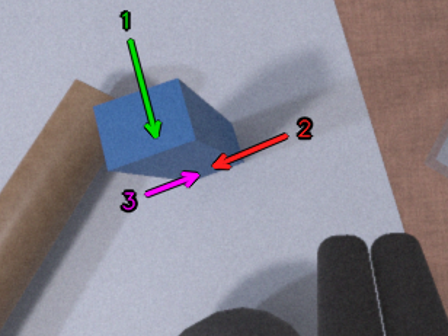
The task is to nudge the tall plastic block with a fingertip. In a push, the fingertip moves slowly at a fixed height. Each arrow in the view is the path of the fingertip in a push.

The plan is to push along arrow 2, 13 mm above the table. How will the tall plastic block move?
It slides, and turns clockwise by about 60° (seen from above).
